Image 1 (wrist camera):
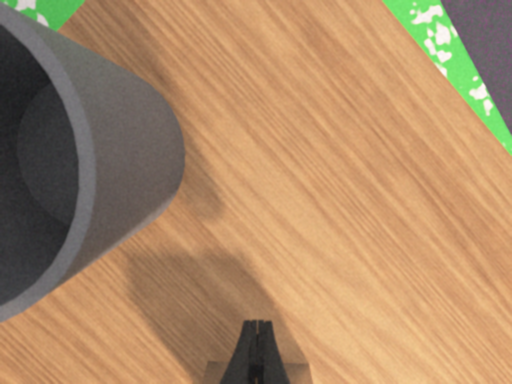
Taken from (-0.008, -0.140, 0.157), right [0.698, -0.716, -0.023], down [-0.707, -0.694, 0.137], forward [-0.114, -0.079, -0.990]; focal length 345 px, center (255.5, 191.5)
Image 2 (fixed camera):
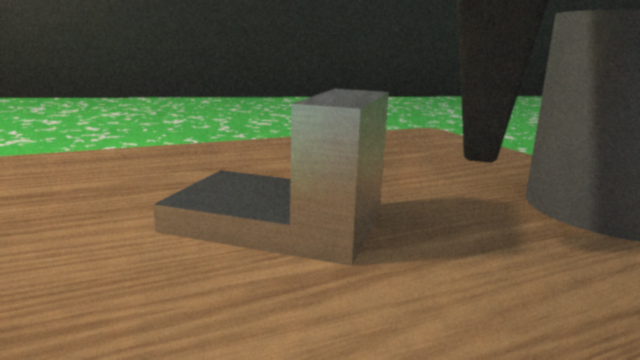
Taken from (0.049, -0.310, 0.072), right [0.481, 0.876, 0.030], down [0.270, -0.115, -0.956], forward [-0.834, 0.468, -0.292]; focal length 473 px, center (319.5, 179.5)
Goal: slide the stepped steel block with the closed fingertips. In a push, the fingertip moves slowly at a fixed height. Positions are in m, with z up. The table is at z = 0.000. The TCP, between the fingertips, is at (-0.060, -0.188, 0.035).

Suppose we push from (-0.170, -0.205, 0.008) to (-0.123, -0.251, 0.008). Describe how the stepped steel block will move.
It slides, and turns counterclockwise by about 35° (seen from above).
